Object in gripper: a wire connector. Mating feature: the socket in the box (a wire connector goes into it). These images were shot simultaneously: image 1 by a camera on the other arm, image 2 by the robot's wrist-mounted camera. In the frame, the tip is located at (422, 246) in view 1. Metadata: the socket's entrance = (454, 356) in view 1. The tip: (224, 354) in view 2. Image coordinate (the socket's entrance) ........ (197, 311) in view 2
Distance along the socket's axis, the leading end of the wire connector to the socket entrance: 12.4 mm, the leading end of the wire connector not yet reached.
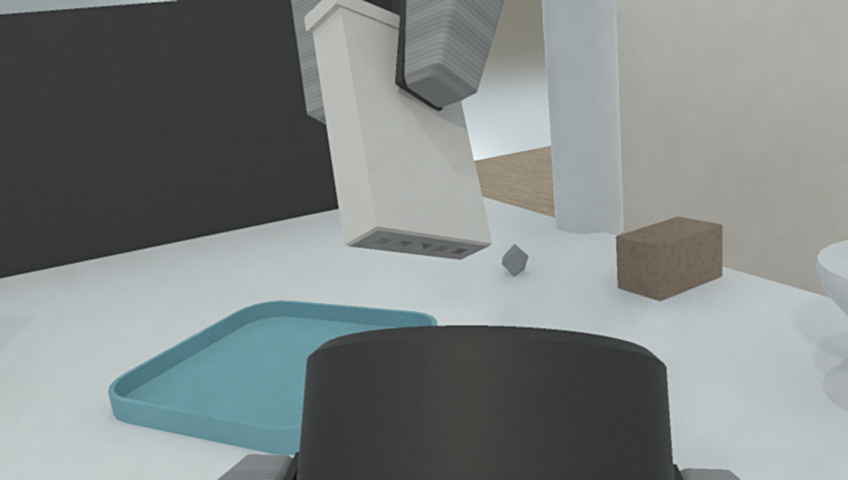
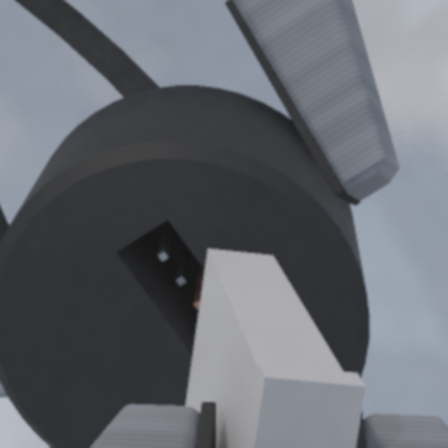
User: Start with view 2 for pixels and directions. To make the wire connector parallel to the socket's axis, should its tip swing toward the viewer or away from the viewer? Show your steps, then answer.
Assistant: Tip at (224, 354)
10 mm back along its center line: (242, 403)
If it were straight, that would be at (219, 417)
The difference has a component of 15.7 px toward the viewer
At about 11.82 px/mm, that's 15.7 / 11.82 = 1.3 mm
Its rear end leans asin(1.3 / 10) = 7° that way, so its tip points away from the viewer
Final answer: toward
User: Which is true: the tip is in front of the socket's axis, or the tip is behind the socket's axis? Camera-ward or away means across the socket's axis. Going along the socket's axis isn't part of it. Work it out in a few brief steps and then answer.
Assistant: View 2: tip at (224, 354), socket at (197, 311)
View 1: tip at (422, 246), socket at (454, 356)
Let g be the gap along the axis, d the offset away from view 2's camera, and s the offset to the right in view 2
s ≈ 2.9 mm
In view 2 it looks 3.1 mm out along the axis: 0.44 g + 0.9 d - 0.03 s = 3.1
In view 1 it looks 12.2 mm out along the axis: 0.99 g - 0.12 d - 0.11 s = 12.2
Solving: g = 12.3 mm, d = -2.5 mm
Final answer: in front
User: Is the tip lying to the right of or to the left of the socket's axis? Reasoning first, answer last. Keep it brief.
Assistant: Tip at (224, 354), socket at (197, 311)
Gap along the axis ≈ 12.4 mm
Pushed straight in, it lands at (230, 291)
Its miss has a component of 30.1 px to the right
Scale that way ≈ 10.53 px/mm
Offset = 30.1 / 10.53 = 2.9 mm
Final answer: right
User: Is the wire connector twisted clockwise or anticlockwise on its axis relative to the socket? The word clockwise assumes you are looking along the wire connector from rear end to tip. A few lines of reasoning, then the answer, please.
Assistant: Across its tip, its midline runs from (192, 351) to (256, 357)
Matched to the socket, that would run from (198, 373) to (251, 335)
So it's rolled about 43° clockwise
Final answer: clockwise
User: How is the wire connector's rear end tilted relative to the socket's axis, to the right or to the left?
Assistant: right
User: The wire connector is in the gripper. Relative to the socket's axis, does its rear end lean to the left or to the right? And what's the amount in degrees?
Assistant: right, 9°
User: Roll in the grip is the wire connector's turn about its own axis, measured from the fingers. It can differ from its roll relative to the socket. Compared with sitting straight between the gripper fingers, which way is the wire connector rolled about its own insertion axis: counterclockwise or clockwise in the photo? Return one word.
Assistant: clockwise
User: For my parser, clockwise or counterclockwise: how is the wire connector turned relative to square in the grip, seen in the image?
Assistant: clockwise
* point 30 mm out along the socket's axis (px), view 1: (459, 106)
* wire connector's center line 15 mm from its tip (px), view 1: (401, 129)
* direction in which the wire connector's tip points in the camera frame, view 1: [0.17, 0.93, -0.32]
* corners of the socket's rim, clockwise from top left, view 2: (115, 252), (167, 219), (278, 370), (226, 401)
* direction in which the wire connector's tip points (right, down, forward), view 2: [-0.10, -0.13, 0.99]
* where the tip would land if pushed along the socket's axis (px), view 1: (419, 355)
